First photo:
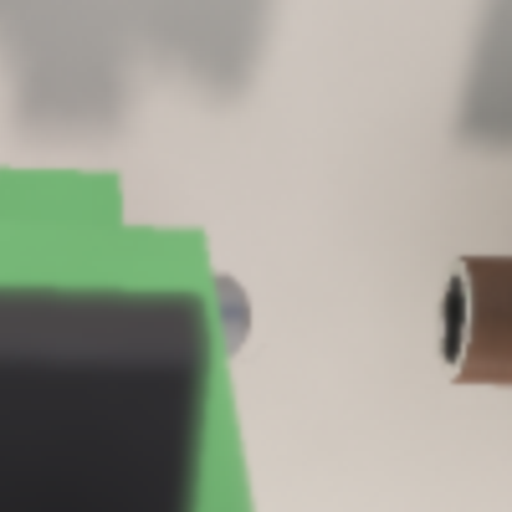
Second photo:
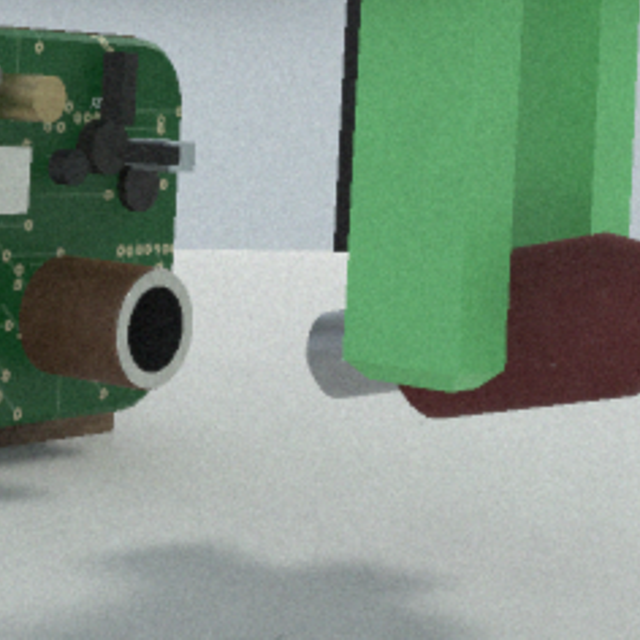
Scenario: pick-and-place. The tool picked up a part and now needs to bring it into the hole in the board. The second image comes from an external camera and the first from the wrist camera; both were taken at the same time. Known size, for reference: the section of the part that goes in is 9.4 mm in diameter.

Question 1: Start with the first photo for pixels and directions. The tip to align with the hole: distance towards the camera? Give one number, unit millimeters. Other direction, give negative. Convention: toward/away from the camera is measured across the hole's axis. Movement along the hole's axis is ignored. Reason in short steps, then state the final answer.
The first photo: tip at x=240, y=315, hole at x=453, y=319
The second photo: tip at x=324, y=356, hole at x=155, y=329
Let g be the gap along the axis, d the offset away from the first photo's camera, and s the offset downward in the first photo
s ≈ 0.4 mm
In the first photo it looks 22.8 mm out along the axis: 0.97 g + 0.25 d = 22.8
In the second photo it looks 0.1 mm across the axis (down is positive): 0.82 d - 0.57 s = 0.1
Solving: g = 23.4 mm, d = 0.4 mm
Answer: 0.4

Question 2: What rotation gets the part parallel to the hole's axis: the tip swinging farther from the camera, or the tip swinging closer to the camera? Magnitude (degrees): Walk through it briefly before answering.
If it were straight, the part would be seen about 83° from end-on
It's seen about 70° from end-on
Its tail end leans 83 - 70 = 13° closer to the camera, so its tip points farther from the camera
Answer: closer, 13°
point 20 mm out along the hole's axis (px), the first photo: x=272, y=312
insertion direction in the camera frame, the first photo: [1.00, 0.04, 0.00]
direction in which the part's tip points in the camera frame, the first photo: [0.97, -0.06, 0.22]
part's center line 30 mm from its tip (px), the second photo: x=561, y=322
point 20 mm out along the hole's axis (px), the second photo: x=295, y=350
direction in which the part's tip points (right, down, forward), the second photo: [-0.75, 0.22, 0.62]
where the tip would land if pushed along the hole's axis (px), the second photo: x=158, y=330
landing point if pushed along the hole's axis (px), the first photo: x=452, y=323

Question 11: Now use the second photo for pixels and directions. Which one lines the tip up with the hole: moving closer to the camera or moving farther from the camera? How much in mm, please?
closer, 0.6 mm

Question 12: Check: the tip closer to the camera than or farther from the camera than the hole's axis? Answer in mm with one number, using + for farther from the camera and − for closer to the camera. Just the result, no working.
0.6
